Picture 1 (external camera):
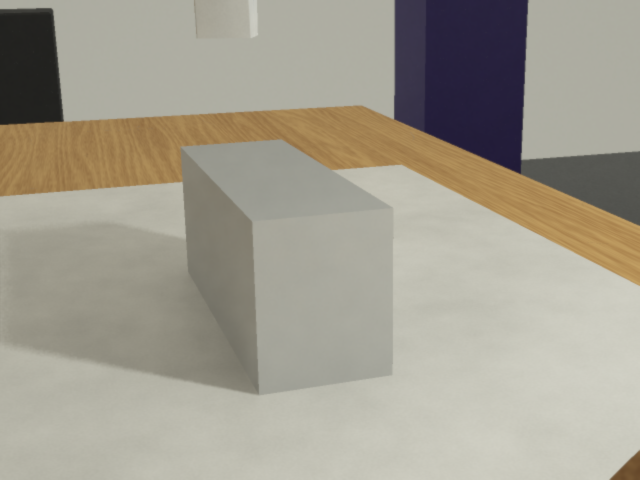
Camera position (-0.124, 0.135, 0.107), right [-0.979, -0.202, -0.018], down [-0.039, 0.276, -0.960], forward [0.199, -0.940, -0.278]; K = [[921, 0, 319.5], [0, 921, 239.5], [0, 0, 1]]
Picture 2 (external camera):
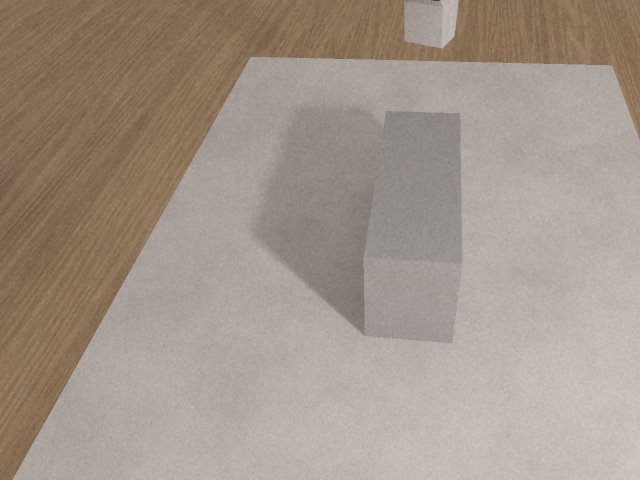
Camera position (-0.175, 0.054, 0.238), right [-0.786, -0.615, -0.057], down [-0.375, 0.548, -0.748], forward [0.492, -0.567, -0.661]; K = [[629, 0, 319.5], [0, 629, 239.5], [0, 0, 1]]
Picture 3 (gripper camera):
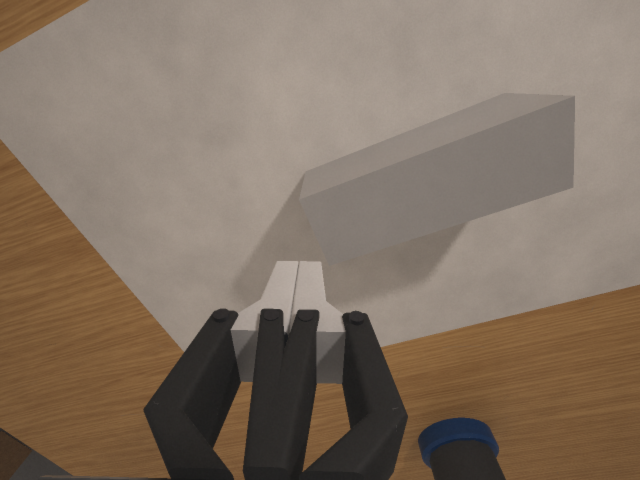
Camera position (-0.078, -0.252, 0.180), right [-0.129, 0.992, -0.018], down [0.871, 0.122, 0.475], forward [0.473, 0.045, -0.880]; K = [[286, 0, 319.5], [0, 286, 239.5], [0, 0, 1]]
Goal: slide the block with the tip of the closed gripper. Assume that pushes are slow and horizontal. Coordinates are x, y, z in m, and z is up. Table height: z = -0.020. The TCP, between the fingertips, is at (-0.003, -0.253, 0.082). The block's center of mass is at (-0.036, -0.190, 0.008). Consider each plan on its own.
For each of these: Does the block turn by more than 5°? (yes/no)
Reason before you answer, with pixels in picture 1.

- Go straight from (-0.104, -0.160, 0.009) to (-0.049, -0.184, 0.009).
Center of mass: (272, 245)
Path: (445, 276) to (302, 249)
The line of the push goes through the center of mass.
The fingertip meets that side 53° from head-on, so it slides along it, and the force ends up left of the center of mass.
That turns it clockwise.
Answer: yes

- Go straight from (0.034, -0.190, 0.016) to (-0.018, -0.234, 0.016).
Center of mass: (272, 245)
Path: (99, 218) to (256, 196)
Looking along the push, its line passes 0.046 m left of the center of mass.
Pushing on the left turns it clockwise.
Answer: yes
